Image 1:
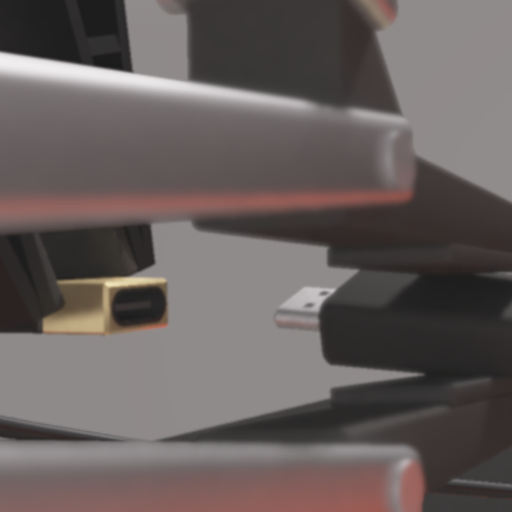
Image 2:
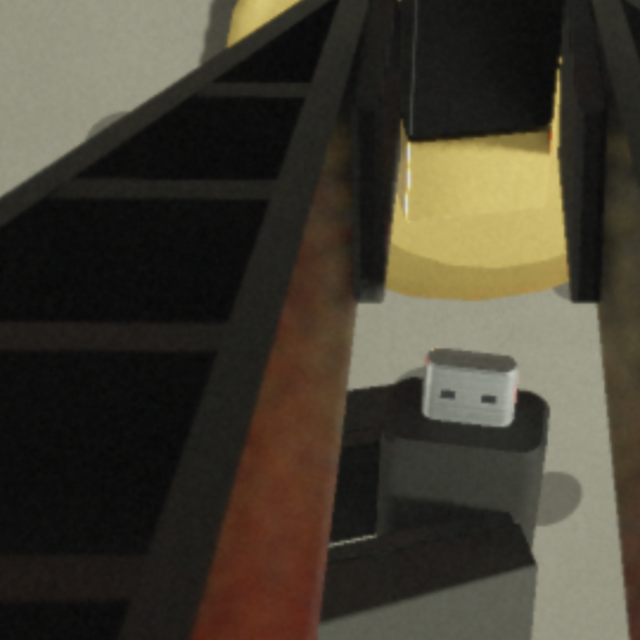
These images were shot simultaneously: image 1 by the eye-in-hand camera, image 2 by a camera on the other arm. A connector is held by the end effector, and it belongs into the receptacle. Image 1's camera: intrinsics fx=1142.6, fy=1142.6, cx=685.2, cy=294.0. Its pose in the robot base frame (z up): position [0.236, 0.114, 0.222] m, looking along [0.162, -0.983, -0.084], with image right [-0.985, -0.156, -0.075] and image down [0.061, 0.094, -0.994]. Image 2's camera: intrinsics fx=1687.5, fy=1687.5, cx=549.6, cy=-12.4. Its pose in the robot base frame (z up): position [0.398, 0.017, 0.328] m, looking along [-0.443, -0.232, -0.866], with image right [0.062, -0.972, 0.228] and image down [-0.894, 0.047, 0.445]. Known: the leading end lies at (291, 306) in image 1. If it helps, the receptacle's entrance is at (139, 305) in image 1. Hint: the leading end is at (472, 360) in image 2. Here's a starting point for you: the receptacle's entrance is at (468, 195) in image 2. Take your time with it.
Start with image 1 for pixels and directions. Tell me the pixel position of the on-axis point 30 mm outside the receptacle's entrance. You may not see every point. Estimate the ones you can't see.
(381, 309)
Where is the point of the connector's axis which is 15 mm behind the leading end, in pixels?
(414, 317)
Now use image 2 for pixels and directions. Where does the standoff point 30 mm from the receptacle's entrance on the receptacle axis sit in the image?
(450, 457)
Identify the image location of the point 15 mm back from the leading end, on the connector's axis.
(461, 472)
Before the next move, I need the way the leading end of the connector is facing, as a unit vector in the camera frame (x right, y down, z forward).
[0.09, -0.82, -0.56]
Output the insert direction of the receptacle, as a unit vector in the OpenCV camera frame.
[0.08, -0.86, -0.51]
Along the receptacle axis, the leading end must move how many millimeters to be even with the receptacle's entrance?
18 mm
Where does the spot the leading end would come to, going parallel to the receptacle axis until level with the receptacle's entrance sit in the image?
(484, 194)
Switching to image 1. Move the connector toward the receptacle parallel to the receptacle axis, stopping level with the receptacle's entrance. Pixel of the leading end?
(146, 304)
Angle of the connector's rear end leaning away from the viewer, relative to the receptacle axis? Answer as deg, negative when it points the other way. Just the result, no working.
0
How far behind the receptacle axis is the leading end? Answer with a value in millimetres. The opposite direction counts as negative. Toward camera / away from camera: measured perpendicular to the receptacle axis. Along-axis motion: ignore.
1
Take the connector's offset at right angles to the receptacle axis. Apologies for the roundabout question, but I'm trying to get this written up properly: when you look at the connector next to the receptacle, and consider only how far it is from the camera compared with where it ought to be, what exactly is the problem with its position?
It's too far from the camera
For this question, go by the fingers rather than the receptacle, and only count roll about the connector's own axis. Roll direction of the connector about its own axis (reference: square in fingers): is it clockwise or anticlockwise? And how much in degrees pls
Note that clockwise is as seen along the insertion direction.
23° anticlockwise
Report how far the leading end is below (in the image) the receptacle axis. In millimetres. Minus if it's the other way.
0
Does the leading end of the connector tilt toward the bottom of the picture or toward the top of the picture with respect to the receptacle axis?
up
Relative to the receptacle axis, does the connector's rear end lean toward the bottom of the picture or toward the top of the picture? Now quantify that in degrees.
4° down
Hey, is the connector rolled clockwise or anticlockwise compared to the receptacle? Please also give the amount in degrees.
19° anticlockwise
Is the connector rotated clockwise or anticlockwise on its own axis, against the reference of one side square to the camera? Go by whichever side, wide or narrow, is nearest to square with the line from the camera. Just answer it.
anticlockwise
